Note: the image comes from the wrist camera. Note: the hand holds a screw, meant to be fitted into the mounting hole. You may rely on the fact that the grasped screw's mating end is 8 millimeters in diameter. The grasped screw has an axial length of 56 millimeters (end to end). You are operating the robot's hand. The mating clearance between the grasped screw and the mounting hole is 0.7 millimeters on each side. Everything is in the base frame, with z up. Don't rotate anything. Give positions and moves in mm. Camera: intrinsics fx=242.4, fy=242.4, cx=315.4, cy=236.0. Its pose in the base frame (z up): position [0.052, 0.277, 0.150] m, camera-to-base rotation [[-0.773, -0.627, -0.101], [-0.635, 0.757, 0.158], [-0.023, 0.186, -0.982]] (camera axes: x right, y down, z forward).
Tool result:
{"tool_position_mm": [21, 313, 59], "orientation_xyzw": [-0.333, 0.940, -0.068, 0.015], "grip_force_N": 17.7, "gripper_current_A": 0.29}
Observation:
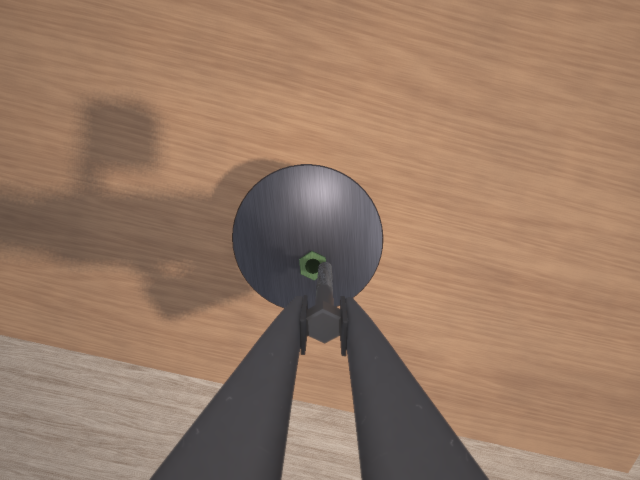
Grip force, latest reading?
17.7 N

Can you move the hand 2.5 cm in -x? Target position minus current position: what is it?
[-25, 0, 0]

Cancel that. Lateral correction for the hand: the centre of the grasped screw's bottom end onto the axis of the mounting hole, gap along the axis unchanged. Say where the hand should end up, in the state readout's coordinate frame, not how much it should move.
[27, 317, 59]
